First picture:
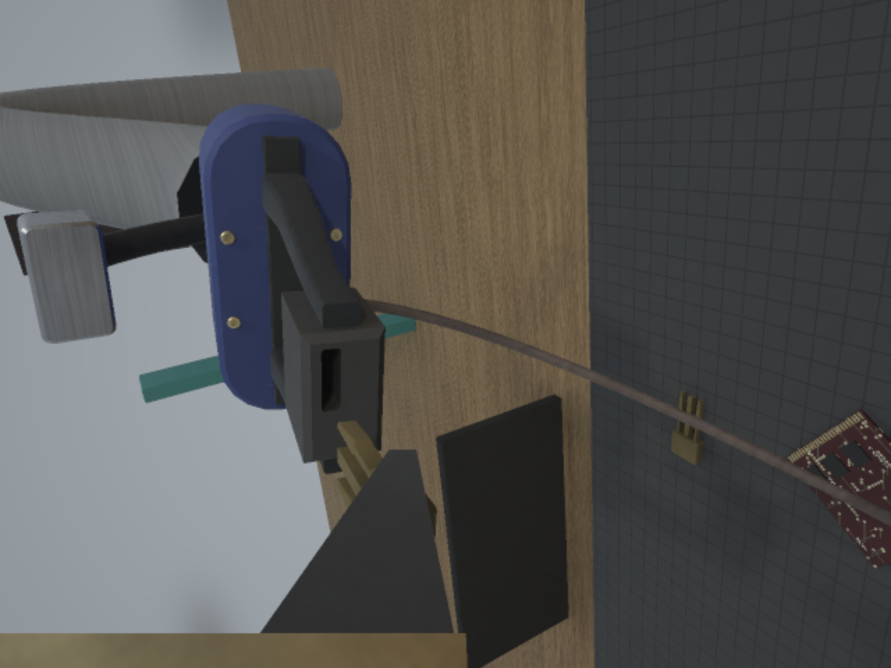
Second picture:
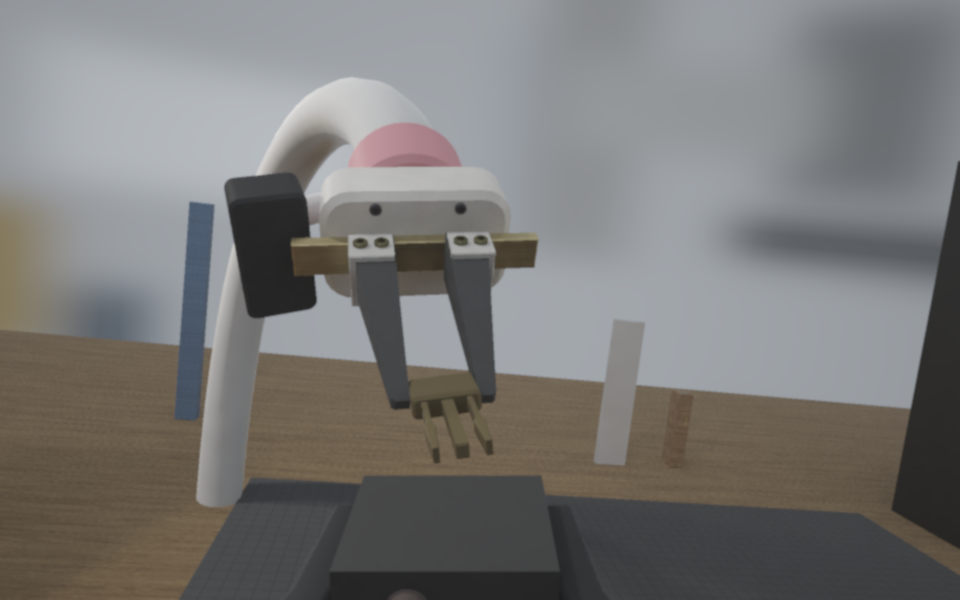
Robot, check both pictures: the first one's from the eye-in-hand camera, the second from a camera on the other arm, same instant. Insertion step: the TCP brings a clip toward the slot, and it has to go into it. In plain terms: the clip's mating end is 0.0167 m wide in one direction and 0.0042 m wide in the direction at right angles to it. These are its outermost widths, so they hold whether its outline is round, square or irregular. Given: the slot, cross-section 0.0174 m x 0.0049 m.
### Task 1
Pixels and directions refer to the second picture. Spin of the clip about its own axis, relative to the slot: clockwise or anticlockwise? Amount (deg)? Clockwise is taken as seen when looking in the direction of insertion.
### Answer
clockwise, 4°

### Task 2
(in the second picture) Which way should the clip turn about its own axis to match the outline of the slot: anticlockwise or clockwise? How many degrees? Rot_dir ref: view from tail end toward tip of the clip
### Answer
anticlockwise, 4°

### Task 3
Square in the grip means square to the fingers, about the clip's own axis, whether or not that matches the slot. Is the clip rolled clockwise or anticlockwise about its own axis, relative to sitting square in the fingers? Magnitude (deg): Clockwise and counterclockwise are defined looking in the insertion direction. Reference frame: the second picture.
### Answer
clockwise, 4°

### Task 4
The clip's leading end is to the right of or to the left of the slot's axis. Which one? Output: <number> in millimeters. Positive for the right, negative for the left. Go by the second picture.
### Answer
7.6

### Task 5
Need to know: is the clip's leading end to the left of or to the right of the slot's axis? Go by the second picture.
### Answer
right

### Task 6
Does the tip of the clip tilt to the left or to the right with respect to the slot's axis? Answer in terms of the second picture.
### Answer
right

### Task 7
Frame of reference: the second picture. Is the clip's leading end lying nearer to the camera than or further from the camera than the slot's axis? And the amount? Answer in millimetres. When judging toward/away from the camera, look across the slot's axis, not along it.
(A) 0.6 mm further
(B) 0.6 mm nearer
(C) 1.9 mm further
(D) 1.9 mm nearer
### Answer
D

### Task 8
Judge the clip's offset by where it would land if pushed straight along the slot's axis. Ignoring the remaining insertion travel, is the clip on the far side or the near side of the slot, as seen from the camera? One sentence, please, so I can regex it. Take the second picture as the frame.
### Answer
It is on the near side.
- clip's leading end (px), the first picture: (346, 453)
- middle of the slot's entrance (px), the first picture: (331, 380)
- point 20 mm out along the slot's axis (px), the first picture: (350, 421)
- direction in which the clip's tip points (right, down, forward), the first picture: [-0.38, -0.21, 0.90]
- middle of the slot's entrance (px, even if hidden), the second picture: (424, 500)
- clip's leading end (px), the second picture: (463, 451)
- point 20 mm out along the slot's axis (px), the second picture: (431, 456)
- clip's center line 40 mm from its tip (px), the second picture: (442, 392)
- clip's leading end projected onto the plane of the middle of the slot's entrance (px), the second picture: (460, 495)
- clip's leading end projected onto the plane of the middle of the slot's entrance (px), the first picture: (327, 408)
